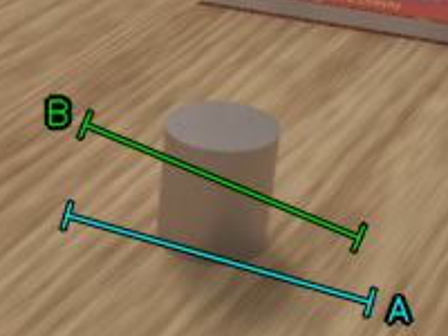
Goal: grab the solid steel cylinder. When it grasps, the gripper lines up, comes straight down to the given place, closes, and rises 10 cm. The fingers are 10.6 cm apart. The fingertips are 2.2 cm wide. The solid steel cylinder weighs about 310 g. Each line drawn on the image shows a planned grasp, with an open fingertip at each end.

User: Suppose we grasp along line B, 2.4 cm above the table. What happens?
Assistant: It's held firmly, and lifts cleanly.
